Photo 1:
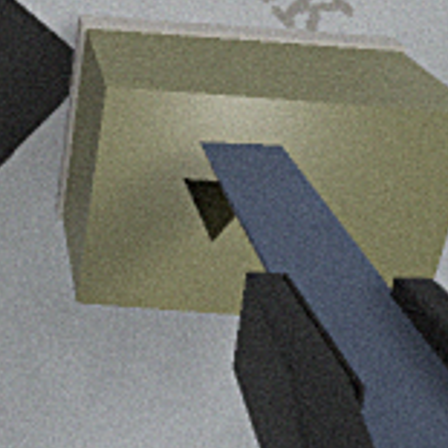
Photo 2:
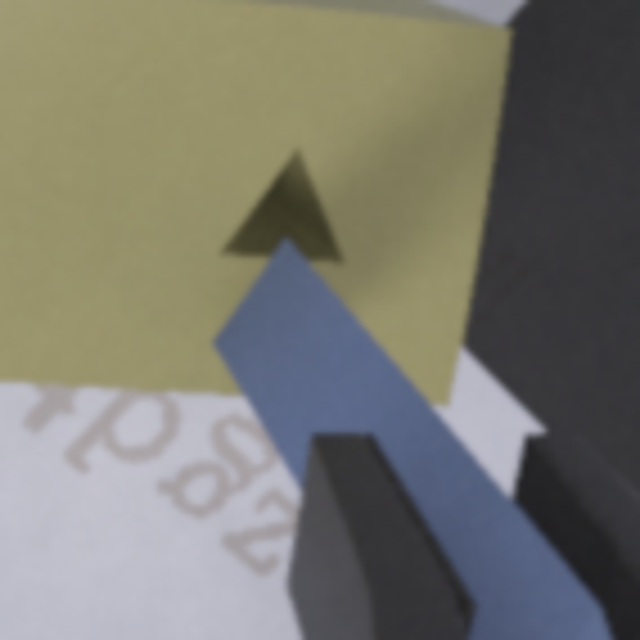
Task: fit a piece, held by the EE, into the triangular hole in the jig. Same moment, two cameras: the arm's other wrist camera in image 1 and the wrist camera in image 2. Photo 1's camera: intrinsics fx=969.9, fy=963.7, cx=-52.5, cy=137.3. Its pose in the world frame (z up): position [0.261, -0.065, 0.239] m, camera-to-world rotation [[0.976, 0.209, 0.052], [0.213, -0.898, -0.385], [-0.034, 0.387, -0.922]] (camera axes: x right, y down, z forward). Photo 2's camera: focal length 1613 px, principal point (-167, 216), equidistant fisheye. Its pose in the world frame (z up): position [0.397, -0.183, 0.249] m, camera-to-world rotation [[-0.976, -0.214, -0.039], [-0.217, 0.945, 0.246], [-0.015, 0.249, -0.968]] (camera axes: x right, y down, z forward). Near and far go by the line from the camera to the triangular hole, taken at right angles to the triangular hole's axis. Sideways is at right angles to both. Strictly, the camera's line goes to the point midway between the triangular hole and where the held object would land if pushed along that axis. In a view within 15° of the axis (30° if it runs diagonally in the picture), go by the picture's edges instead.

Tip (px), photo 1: (237, 164)
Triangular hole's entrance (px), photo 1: (219, 202)
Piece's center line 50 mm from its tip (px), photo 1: (311, 286)
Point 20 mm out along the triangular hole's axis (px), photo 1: (242, 247)
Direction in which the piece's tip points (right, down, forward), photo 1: [0.04, -0.36, 0.93]
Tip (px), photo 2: (277, 308)
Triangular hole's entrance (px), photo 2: (287, 221)
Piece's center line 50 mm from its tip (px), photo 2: (397, 471)
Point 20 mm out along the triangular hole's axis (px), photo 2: (330, 264)
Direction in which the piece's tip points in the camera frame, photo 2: [0.01, -0.27, 0.96]
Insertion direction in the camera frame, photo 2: [0.02, -0.25, 0.97]
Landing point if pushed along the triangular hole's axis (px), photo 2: (270, 299)
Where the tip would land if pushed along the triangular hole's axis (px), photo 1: (232, 157)
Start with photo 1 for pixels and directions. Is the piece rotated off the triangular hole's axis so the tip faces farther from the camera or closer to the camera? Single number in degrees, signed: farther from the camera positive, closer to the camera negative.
1.5
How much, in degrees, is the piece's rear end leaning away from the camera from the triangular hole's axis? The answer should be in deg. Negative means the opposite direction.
-1.5
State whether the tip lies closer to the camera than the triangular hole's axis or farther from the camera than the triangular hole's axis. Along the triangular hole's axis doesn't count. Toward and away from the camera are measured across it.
Closer
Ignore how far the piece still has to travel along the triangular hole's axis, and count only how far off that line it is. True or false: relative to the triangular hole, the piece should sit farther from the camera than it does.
True
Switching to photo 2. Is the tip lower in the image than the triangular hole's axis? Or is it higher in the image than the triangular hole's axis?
Lower
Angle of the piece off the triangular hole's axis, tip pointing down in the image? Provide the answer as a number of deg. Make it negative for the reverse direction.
-1.5
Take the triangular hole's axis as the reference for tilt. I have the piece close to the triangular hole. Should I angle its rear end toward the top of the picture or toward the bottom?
Top
